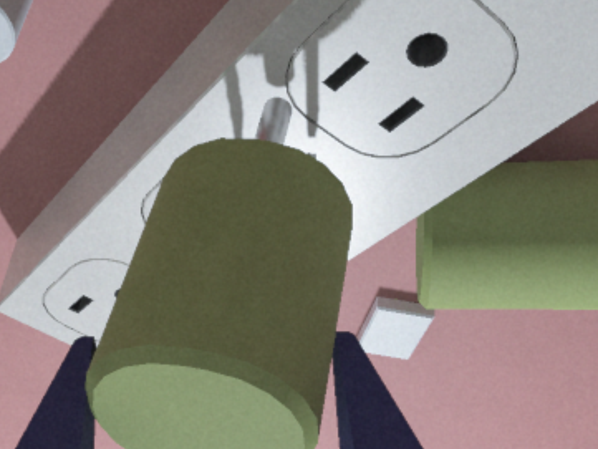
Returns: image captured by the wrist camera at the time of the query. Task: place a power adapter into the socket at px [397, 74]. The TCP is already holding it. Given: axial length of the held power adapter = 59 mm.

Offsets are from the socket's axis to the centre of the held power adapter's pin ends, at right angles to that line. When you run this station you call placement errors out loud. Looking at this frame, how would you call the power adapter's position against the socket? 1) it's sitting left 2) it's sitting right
1

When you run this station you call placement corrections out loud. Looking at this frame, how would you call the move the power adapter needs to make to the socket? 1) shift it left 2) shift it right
2

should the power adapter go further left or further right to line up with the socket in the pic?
further right

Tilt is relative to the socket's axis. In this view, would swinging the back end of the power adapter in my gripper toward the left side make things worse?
Yes

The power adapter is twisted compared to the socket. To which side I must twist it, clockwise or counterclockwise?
Clockwise

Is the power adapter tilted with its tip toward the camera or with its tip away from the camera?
It's tilted 5° with its tip away from the camera.

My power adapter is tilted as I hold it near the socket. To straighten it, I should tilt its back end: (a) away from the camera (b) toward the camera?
a

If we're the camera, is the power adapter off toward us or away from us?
away from us

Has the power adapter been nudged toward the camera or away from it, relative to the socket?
Away from it
